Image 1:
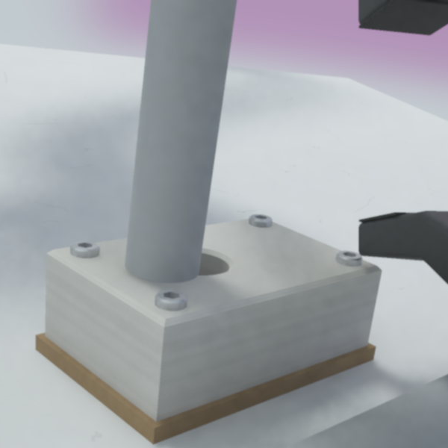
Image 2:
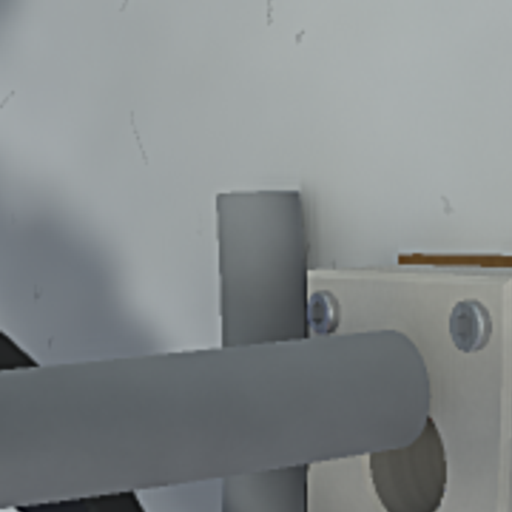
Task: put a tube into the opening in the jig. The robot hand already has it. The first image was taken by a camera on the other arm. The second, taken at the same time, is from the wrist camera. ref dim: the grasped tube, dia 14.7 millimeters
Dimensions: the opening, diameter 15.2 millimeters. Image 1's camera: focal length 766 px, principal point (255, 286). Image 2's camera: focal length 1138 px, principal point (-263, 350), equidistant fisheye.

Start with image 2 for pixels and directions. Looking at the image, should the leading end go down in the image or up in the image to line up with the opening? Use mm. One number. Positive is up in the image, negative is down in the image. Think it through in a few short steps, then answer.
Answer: Leading end at (393, 389), opening at (402, 464)
Gap along the axis ≈ 0.5 mm
Pushed straight in, it lands at (395, 388)
Its miss has a component of 76.2 px up in the image
Scale that way ≈ 8.07 px/mm
Offset = 76.2 / 8.07 = 9.4 mm
=> -9.4
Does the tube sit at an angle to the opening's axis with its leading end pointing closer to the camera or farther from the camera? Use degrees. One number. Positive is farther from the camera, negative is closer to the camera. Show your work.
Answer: If it were straight, the tube would be seen about 49° from end-on
It's seen about 51° from end-on
Its rear end leans 51 - 49 = 2° farther from the camera, so its leading end points closer to the camera
=> -2
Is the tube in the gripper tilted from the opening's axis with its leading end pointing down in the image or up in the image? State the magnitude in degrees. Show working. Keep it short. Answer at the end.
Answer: Leading end at (393, 389)
50 mm back along its center line: (29, 436)
If it were straight, that would be at (35, 431)
The difference has a component of 3.4 px down in the image
At about 9.38 px/mm, that's 3.4 / 9.38 = 0.4 mm
Its rear end leans asin(0.4 / 50) = 0° that way
=> 0°
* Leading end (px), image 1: (162, 267)
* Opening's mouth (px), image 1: (193, 260)
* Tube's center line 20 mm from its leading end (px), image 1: (173, 170)
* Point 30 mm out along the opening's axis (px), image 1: (207, 115)
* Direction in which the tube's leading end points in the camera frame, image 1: [-0.16, 0.91, 0.38]
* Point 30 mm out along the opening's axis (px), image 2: (206, 497)
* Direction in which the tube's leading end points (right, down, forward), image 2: [0.99, -0.09, 0.10]
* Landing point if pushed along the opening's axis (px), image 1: (161, 269)
